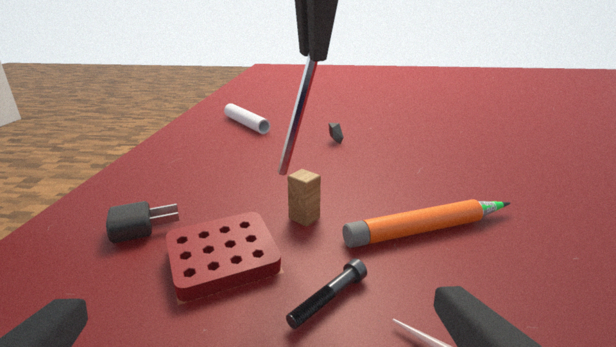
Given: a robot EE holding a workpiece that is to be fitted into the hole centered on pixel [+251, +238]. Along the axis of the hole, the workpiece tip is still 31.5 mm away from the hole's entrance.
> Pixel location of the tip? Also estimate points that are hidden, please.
(281, 173)
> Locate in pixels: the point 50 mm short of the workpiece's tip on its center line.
(302, 98)
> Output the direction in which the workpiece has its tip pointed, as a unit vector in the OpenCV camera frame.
[-0.27, 0.87, 0.42]
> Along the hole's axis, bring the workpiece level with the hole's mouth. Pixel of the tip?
(281, 213)
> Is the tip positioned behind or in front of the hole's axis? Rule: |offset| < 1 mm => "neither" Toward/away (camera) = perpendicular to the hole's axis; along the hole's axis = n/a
behind
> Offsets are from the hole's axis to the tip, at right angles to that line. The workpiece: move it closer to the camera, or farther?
Closer
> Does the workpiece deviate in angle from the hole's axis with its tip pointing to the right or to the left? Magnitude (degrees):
left, 13°
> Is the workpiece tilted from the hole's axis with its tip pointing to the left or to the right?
left
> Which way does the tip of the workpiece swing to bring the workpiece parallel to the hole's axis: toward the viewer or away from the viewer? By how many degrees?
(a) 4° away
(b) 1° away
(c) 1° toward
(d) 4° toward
a
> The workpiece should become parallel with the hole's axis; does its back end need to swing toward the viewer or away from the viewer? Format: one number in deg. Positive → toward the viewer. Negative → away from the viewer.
+4
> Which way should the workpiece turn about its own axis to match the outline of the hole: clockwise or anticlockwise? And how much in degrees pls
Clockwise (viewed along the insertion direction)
Unclear from this view: somewhere between 23° clockwise and 12° anticlockwise. I'd look again from closer, or from another side.
